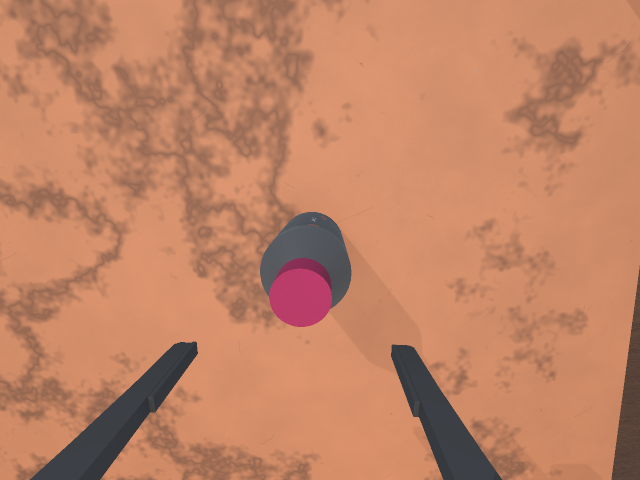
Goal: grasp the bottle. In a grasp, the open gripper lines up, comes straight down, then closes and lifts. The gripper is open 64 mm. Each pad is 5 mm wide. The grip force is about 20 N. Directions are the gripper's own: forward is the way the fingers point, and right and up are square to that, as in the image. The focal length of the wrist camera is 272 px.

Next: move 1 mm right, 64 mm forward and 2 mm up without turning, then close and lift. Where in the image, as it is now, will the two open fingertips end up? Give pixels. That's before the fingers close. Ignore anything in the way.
[250, 274] and [365, 275]

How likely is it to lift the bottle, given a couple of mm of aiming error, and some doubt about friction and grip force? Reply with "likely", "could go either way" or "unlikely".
likely

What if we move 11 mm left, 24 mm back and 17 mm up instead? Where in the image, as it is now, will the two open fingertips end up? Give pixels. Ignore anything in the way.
[95, 343] and [371, 347]

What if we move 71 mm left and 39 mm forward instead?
[86, 296] and [220, 297]

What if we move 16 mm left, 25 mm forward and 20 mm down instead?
[192, 352] and [337, 354]

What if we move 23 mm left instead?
[128, 346] and [319, 349]

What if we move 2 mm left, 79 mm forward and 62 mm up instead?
[247, 165] and [360, 165]

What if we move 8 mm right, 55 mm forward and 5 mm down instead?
[260, 293] and [380, 294]

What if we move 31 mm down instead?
[206, 424] and [385, 428]
